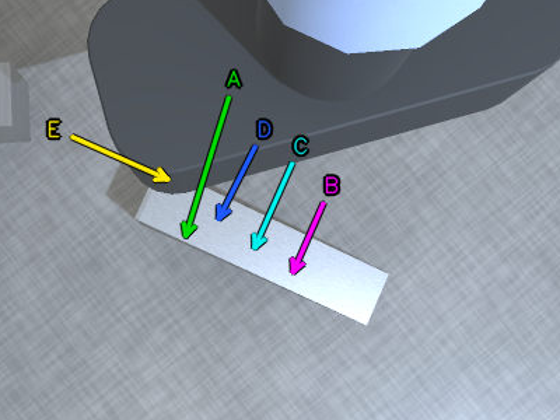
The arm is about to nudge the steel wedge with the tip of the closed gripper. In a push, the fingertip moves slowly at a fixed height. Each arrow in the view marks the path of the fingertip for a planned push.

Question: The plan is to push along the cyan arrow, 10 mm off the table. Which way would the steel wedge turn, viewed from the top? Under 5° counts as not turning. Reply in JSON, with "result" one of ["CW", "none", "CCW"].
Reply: {"result": "CW"}
